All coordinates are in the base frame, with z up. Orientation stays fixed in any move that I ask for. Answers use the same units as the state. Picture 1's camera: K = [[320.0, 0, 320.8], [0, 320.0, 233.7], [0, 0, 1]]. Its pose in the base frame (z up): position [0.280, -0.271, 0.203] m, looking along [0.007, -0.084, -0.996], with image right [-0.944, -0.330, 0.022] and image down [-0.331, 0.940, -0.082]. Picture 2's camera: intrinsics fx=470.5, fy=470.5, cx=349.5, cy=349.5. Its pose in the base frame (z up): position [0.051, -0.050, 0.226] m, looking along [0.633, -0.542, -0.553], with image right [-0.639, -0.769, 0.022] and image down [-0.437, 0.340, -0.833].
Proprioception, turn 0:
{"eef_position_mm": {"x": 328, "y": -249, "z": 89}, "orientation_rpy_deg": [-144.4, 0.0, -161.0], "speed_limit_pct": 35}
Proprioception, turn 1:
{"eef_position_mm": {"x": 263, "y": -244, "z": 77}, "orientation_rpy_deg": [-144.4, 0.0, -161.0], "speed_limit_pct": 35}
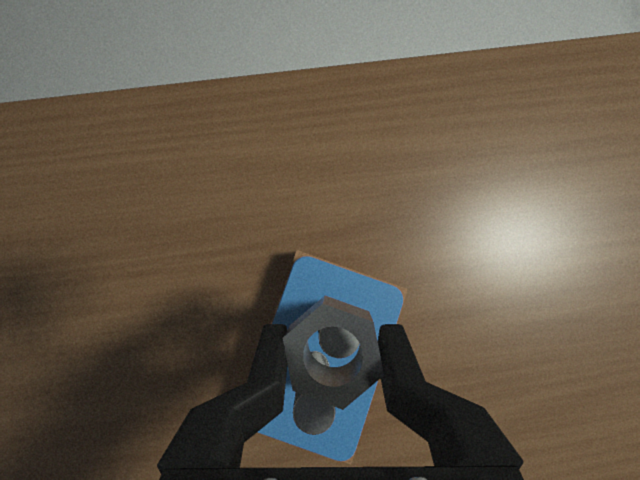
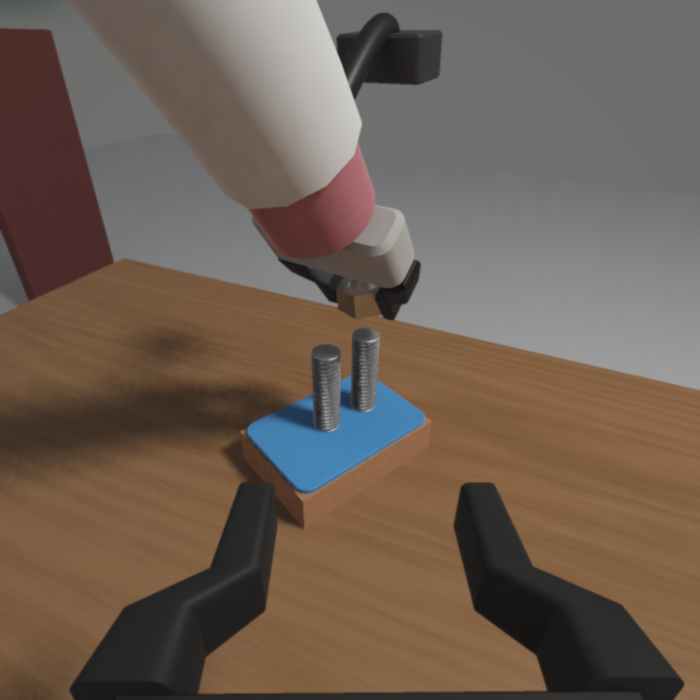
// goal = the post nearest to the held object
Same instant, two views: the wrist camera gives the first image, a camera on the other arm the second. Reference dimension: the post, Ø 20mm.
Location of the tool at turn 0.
{"x": 328, "y": -249, "z": 89}
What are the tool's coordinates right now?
{"x": 263, "y": -244, "z": 77}
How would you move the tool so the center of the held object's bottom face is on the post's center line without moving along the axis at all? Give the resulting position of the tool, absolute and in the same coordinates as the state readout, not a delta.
{"x": 258, "y": -242, "z": 77}
